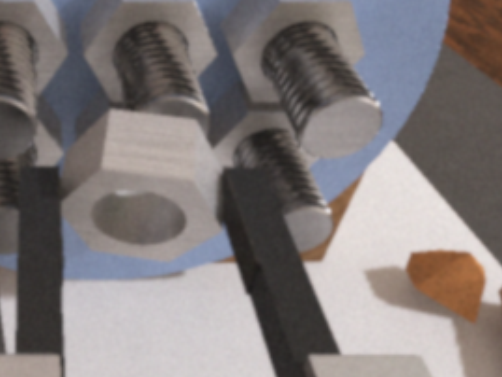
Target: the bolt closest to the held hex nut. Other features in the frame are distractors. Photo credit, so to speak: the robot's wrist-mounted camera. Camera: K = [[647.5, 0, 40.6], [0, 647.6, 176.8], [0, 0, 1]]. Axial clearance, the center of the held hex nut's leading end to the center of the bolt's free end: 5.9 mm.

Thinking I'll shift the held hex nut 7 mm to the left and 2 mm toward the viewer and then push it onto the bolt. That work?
Not yet. That move goes the wrong way. Swing the held hex nut's rear end 13.1° to the right and 5.9° toward the viewer, pivoting on its leading end. Move the held hex nut 7 mm to the right and 2 mm toward the viewer. Then slide it straight on.
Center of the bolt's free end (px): [170, 130]
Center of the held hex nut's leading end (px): [143, 160]
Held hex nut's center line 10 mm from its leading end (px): [140, 193]
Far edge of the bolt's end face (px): [175, 157]
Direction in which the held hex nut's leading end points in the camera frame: [0.17, -0.78, 0.60]
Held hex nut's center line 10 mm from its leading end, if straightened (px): [149, 189]
